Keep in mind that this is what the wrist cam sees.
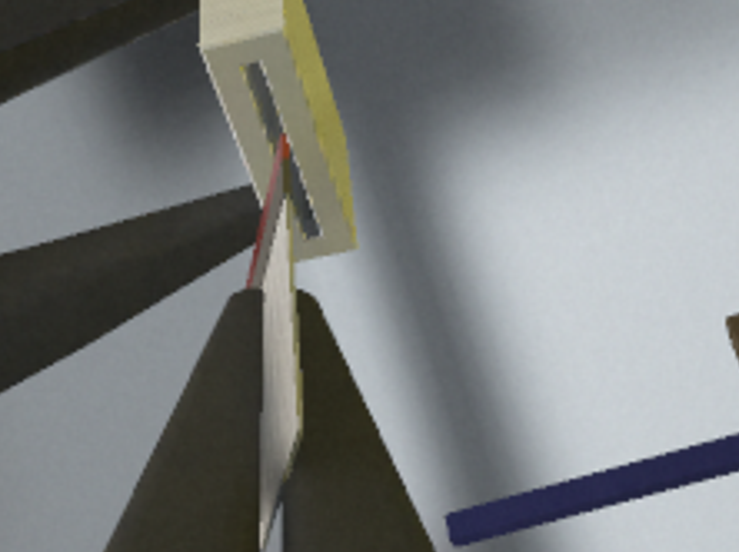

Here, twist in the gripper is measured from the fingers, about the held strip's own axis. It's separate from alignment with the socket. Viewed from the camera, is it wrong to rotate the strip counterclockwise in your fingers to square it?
No

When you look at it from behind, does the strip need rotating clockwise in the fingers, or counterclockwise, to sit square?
counterclockwise

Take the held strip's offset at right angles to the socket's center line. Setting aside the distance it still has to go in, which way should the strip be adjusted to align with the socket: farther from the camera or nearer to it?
Nearer

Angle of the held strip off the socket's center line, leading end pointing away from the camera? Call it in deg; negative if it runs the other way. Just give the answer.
-1.1

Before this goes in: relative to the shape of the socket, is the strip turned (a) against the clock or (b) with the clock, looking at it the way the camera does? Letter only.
b

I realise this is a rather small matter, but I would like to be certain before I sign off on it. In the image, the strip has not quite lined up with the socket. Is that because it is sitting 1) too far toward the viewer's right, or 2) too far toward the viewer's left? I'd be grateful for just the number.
2
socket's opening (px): (284, 157)
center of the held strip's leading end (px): (264, 221)
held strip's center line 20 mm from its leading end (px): (268, 345)
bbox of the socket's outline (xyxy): [242, 63, 321, 240]
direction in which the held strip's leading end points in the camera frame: [-0.02, -0.70, 0.71]
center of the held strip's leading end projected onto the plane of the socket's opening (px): (263, 188)
